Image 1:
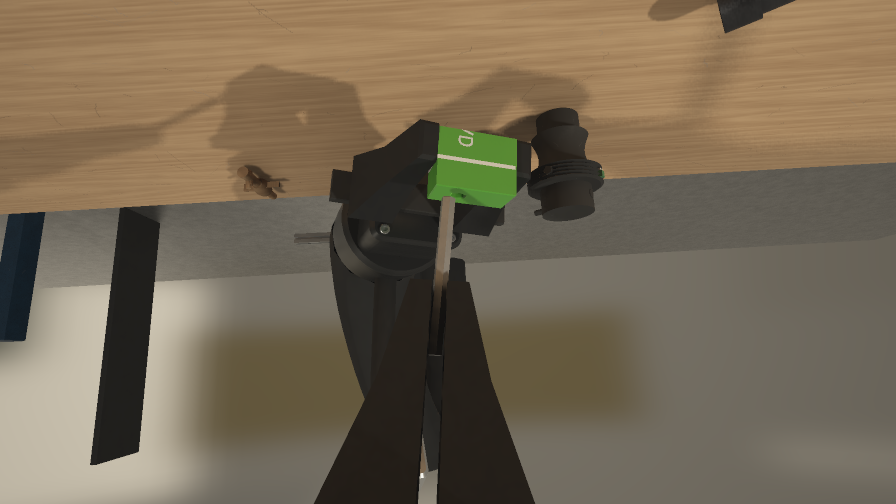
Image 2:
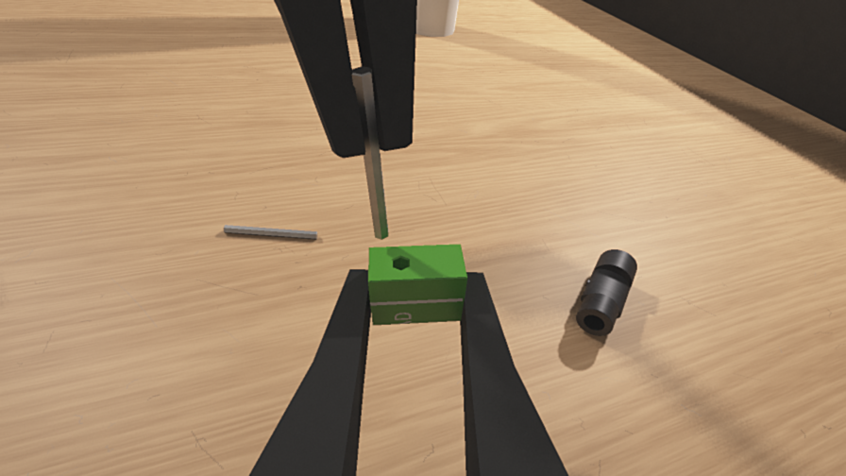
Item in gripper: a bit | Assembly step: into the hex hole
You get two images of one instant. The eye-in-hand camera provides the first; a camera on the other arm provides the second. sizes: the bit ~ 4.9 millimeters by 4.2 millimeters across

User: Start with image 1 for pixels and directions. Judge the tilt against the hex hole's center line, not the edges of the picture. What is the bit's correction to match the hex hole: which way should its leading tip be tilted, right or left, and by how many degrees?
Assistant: Left, 3 degrees
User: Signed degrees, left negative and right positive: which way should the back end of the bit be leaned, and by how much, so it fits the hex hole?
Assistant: +3°
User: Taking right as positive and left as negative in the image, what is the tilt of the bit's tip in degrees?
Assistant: 3°
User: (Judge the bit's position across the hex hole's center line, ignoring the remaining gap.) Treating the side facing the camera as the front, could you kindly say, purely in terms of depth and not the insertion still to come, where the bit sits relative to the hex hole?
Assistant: In front of it
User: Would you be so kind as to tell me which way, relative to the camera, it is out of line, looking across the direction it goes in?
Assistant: Toward the camera
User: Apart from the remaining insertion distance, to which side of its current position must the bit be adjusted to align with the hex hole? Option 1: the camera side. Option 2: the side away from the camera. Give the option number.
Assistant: 2
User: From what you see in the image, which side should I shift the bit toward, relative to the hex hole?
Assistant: The right
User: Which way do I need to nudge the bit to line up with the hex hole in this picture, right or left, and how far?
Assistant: Right, 3 mm
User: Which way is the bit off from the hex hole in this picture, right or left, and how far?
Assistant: Left, 3 mm
